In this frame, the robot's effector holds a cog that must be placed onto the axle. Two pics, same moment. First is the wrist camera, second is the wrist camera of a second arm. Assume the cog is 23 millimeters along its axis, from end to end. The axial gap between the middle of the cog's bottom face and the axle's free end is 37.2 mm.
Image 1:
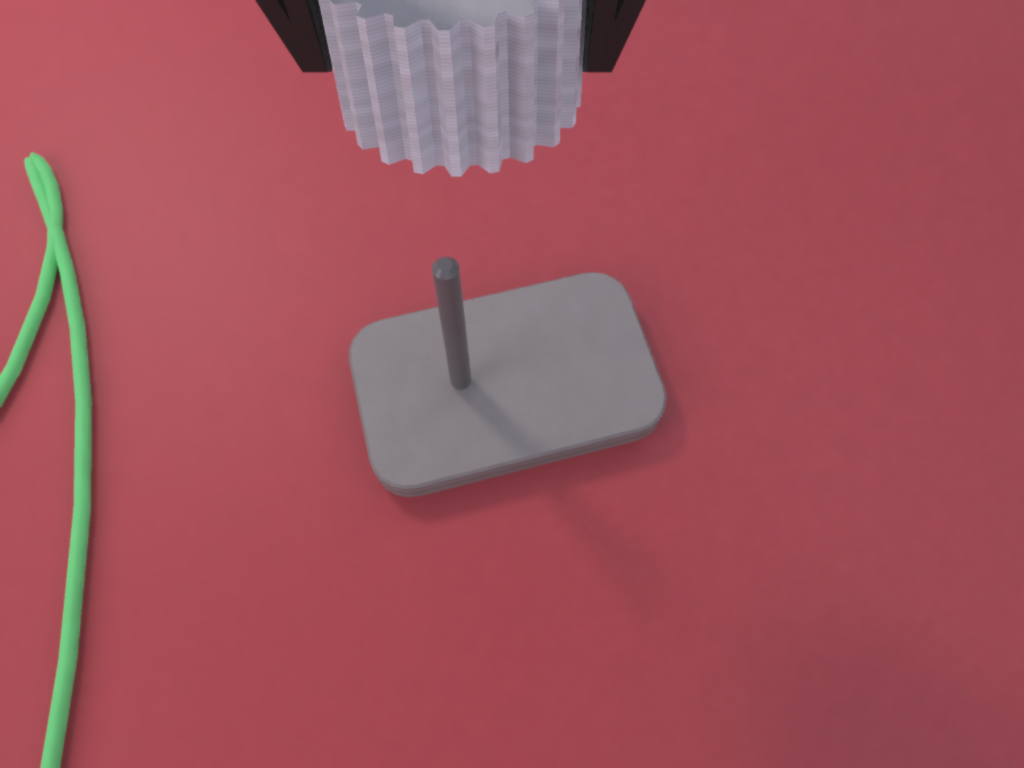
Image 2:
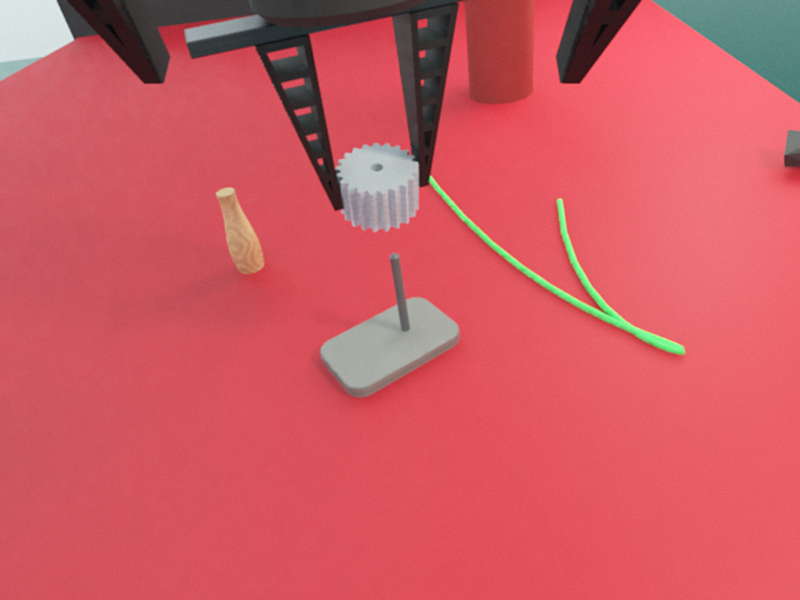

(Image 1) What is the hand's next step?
Tilt the cog's back end 13° nearer to the camera, pivoting on its leading end. Shift the cog 6.2 mm to the left and 7.5 mm nearer to the camera. Then push it straight on.
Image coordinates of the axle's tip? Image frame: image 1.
(445, 264)
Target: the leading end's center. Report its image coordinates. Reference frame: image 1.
(461, 100)
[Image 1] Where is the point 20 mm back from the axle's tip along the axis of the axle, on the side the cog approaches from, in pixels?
(436, 203)
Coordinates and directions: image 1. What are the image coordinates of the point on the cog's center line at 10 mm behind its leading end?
(457, 43)
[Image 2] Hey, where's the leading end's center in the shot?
(380, 205)
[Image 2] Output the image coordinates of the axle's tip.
(394, 254)
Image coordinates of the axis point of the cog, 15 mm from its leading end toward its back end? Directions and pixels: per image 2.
(378, 181)
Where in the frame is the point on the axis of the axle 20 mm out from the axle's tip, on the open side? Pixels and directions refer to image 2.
(389, 223)
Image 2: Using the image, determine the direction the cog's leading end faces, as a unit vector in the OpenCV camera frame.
[0.03, 0.64, 0.77]
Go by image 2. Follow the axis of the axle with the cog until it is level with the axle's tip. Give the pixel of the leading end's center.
(389, 264)
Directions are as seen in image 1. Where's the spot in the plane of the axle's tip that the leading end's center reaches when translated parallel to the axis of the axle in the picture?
(471, 231)
